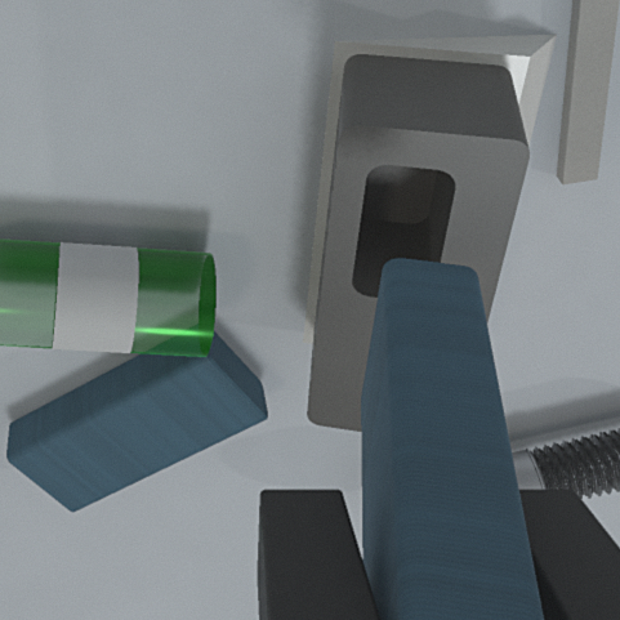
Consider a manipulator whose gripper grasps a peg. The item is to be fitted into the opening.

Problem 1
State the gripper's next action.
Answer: Tilt the peg's back end 4° away from the camera, pivoting on its tip. Move the peg 1.8 mm left and 13.3 mm away from the camera. Then push it straight in.
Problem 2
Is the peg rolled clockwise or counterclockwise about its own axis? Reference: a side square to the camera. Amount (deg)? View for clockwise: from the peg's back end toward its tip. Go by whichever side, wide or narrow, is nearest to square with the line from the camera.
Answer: Clockwise, 12°
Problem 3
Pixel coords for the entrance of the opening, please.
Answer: (401, 236)
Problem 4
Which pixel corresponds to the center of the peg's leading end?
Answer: (416, 339)
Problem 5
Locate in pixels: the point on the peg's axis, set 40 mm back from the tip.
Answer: (437, 574)
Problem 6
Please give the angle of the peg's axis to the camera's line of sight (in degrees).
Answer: 40°
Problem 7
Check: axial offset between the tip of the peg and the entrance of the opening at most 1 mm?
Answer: No
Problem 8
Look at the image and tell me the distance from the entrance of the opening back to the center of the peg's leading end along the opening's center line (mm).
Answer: 41.8 mm
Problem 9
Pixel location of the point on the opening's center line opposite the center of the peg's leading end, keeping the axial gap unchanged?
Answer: (406, 401)
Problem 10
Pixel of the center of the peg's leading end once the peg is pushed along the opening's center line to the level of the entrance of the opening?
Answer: (409, 180)
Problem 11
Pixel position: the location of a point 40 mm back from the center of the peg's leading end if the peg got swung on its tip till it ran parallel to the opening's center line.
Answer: (427, 588)
